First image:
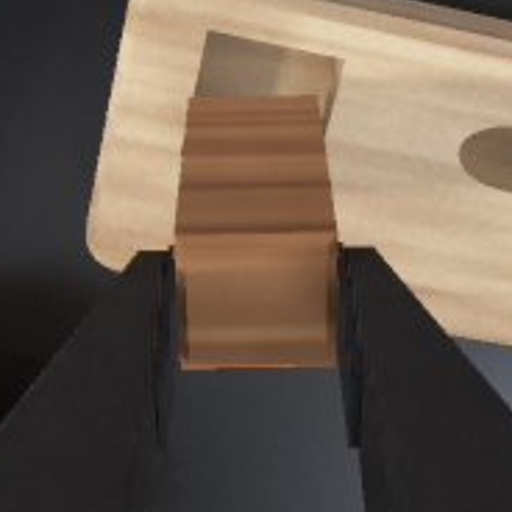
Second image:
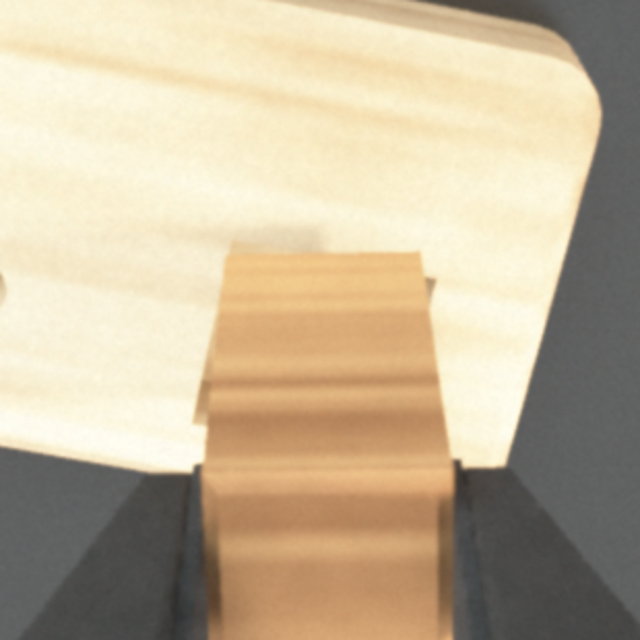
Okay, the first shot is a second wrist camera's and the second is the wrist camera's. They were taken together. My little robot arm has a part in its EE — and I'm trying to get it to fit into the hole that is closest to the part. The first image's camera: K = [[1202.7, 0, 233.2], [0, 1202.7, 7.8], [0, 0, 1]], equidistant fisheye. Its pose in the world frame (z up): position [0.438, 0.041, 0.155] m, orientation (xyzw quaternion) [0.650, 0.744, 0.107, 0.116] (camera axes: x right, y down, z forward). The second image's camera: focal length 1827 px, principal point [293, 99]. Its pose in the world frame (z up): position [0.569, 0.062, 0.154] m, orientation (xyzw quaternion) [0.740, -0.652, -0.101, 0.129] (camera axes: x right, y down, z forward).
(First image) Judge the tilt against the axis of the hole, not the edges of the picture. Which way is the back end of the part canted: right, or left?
It's canted right.
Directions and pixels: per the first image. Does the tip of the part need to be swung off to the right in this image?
Yes.
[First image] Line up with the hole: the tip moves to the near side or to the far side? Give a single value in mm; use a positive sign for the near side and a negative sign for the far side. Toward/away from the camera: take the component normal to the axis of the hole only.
3.9
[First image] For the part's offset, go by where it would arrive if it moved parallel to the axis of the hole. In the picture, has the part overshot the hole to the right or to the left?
It has overshot to the left.
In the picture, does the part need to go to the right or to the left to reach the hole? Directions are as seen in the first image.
It needs to go to the right.
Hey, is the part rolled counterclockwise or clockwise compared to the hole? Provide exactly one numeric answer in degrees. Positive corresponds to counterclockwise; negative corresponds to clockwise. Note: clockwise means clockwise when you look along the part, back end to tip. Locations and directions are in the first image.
13
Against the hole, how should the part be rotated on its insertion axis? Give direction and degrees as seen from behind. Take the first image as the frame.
Clockwise 13°
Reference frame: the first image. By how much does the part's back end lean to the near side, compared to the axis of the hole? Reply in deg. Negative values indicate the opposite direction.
0
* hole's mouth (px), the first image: [261, 108]
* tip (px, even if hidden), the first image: [254, 151]
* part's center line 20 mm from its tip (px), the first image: [255, 226]
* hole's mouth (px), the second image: [312, 352]
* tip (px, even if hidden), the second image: [324, 336]
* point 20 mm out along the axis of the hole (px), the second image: [320, 471]
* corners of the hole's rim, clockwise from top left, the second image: [231, 239], [437, 278], [390, 460], [190, 424]
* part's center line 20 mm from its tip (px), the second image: [326, 456]
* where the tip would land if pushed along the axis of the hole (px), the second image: [322, 311]
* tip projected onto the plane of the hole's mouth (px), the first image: [254, 135]
